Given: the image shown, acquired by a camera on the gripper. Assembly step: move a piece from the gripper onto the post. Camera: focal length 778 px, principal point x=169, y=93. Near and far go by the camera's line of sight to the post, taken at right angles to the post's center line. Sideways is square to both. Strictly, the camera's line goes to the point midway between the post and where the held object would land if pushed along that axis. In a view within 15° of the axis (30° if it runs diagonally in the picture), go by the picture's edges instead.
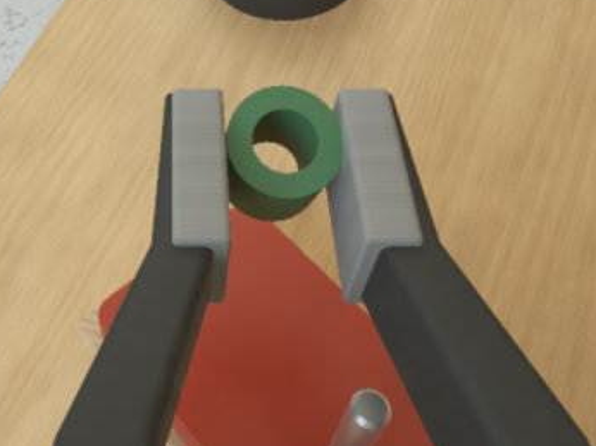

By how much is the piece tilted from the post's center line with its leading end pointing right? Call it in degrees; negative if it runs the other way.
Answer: -9
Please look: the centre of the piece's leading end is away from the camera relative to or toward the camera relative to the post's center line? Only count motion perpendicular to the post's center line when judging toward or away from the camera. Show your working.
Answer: Leading end at x=268, y=170, post at x=371, y=407
Gap along the axis ≈ 4.4 mm
Pushed straight on, it lands at x=266, y=184
Its miss has a component of 175.6 px away from the camera
Scale that way ≈ 5.12 px/mm
Offset = 175.6 / 5.12 = 34.3 mm
Final answer: Away
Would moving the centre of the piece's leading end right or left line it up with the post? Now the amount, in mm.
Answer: Right, 27.2 mm
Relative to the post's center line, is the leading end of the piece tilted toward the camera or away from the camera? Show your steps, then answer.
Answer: If it were straight, the piece would be seen about 36° from end-on
It's seen about 18° from end-on
Its rear end leans 36 - 18 = 18° toward the camera, so its leading end points away from the camera
Final answer: Away
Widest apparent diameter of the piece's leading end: 105 px
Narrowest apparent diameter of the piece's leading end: 98 px
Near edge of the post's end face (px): x=368, y=421
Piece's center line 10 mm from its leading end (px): x=277, y=155
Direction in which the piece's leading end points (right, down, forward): [-0.03, 0.36, 0.93]
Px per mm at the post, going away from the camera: 6.2
